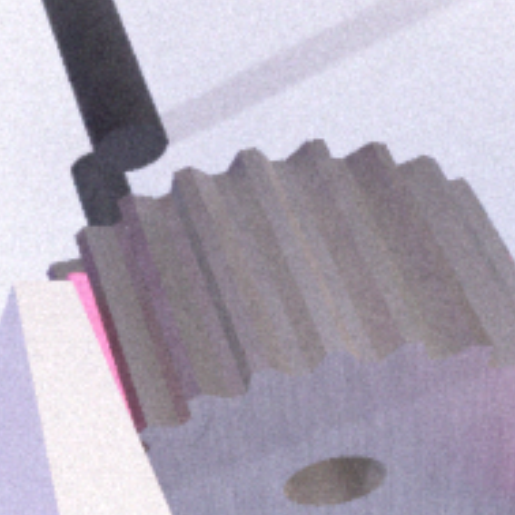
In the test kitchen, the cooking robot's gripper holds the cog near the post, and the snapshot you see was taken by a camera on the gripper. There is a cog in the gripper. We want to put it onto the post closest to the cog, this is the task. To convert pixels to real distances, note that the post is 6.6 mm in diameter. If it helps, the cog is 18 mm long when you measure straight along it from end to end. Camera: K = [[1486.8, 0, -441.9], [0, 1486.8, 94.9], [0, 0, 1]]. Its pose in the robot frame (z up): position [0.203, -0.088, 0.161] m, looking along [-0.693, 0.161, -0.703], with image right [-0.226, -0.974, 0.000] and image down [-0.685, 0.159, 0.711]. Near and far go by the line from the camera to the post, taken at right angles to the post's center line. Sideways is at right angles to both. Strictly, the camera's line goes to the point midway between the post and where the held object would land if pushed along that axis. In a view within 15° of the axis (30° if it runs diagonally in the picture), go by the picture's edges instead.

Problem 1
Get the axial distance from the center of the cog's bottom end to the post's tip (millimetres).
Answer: 19 mm
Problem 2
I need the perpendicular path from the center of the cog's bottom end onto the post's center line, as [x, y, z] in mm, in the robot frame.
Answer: [-3.5, 4.5, 0.0]
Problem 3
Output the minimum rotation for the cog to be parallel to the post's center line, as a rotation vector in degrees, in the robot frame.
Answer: [0, 0, 0]
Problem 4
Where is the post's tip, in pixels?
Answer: [131, 148]
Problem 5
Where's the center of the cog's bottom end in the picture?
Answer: [254, 284]
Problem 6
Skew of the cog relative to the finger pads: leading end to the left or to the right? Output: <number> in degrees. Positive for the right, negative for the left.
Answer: 0.0
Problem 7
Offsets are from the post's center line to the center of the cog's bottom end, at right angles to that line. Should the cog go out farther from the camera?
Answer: Yes
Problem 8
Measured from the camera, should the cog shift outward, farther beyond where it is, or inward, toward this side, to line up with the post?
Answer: Outward
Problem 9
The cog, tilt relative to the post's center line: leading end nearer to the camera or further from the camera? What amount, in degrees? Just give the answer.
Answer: 0.0°
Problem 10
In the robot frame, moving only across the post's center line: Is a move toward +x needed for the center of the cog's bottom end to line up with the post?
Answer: No
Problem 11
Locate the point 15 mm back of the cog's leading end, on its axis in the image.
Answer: [320, 447]
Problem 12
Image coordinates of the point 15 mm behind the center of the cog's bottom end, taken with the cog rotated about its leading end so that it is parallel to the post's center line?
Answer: [320, 447]
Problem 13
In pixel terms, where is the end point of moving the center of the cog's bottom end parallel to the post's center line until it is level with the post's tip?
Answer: [184, 115]
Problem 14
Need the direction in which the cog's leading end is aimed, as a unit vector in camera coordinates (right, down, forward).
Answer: [0.00, -0.71, 0.70]
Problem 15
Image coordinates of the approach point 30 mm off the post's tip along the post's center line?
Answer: [235, 431]
